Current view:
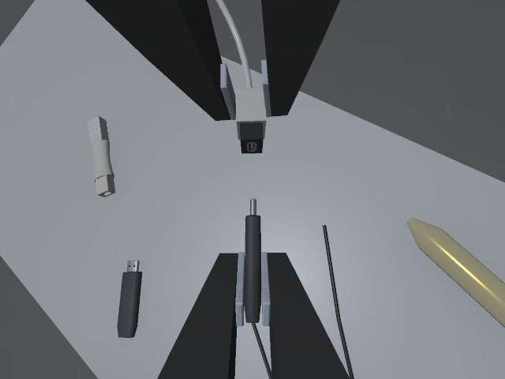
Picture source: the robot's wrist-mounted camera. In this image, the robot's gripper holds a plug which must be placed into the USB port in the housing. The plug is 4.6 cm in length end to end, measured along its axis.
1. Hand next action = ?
Tilt the plug's rear end 2° right, pivoting on its leading end. Move the plug 4.3 mm away from the camera. Then guide it straight in.
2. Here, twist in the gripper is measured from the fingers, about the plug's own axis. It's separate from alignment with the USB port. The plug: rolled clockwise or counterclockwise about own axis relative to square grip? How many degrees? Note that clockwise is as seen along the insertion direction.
0°
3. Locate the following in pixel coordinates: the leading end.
(253, 201)
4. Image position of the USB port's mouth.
(251, 147)
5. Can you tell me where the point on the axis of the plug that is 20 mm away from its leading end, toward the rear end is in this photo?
(252, 250)
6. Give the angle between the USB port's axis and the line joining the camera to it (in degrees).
66
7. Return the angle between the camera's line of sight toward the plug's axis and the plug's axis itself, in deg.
76
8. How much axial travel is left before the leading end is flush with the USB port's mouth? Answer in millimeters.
26.0 mm
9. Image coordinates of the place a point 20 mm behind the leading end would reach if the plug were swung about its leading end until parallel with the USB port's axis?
(254, 250)
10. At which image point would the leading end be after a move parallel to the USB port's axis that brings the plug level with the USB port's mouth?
(251, 143)
